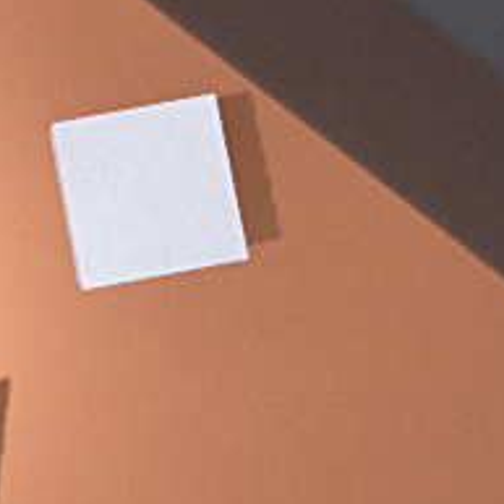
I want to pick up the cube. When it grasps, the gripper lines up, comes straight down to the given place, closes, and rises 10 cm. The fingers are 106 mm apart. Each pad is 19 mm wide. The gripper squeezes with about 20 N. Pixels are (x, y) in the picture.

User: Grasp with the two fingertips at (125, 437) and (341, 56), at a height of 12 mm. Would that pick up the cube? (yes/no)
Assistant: no
